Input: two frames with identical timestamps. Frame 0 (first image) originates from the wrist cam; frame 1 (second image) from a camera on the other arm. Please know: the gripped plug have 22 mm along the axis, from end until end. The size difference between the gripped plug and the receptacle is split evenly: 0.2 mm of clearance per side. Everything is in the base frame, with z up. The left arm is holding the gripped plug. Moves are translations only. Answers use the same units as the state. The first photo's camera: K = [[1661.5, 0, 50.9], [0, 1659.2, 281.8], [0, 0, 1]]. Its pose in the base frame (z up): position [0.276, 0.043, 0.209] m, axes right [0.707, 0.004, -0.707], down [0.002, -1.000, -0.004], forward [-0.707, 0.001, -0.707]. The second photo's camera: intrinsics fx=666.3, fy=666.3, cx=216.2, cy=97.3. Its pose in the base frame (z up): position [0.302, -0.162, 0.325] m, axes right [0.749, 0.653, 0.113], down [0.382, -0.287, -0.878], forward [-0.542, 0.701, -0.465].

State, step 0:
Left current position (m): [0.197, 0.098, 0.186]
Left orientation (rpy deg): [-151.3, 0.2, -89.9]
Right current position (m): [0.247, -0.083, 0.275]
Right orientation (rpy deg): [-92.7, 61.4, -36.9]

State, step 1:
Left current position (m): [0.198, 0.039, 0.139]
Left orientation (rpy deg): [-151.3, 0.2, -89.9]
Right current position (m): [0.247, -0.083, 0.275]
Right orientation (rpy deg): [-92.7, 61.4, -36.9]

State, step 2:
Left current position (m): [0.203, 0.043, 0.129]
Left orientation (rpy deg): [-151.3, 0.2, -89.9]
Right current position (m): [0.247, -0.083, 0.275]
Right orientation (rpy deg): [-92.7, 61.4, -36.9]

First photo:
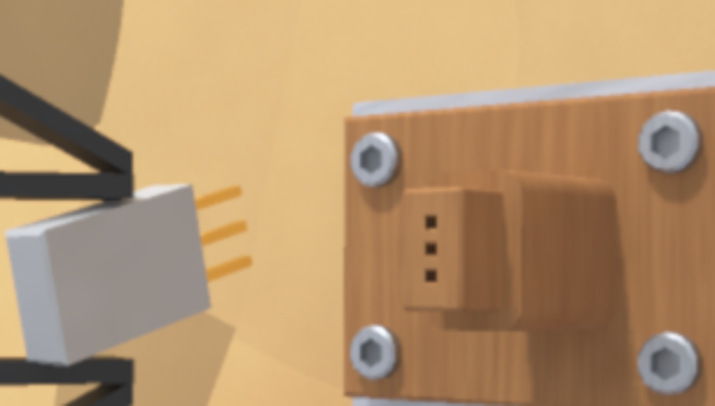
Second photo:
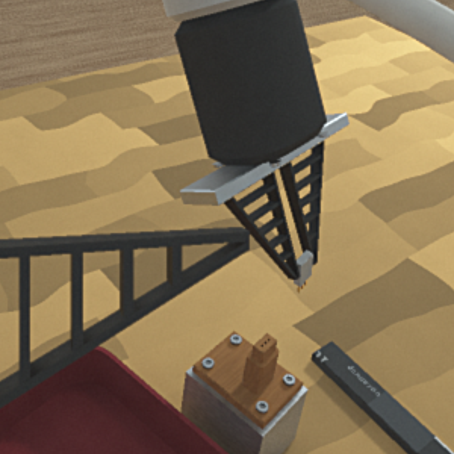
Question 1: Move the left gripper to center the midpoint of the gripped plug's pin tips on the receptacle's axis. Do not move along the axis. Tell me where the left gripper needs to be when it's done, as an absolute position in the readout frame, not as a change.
[0.191, 0.042, 0.129]
